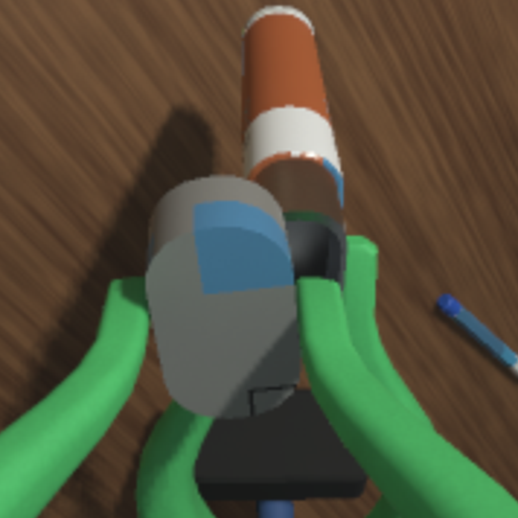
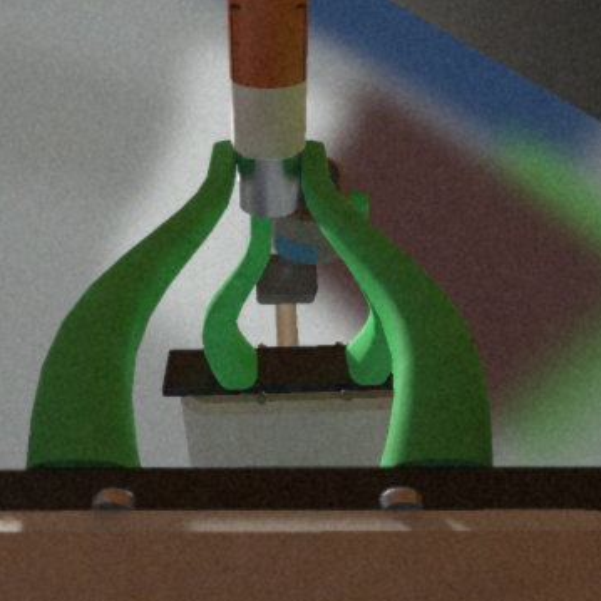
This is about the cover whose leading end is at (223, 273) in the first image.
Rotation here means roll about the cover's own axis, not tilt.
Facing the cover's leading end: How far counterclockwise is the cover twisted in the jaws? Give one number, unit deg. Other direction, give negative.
-6
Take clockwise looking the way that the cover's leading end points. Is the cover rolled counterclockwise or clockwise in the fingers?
Counterclockwise
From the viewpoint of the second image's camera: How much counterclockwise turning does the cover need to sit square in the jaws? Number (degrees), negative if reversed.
6
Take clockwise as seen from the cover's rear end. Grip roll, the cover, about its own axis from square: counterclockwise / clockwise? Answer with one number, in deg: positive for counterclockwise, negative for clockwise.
6
